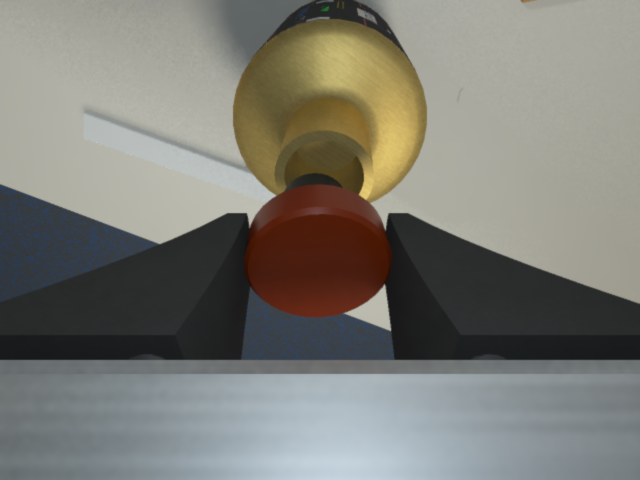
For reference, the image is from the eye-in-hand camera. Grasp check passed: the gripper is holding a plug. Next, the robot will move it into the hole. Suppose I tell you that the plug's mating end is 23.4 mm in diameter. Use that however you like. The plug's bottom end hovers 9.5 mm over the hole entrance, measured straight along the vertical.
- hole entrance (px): [324, 178]
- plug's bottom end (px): [314, 201]
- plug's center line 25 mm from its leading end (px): [318, 261]
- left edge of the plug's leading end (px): [282, 200]
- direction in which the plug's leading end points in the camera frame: [-0.04, -0.63, 0.78]
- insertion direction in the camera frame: [0.06, -0.63, 0.78]
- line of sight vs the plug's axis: 33°
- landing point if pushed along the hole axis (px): [316, 184]
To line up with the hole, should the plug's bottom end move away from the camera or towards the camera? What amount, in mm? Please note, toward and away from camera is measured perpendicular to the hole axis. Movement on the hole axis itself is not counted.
towards, 2.4 mm
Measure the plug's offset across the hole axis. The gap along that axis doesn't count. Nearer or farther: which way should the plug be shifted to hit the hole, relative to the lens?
Nearer
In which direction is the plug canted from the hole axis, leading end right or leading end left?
left
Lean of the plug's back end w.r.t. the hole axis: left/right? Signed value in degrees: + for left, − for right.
-6
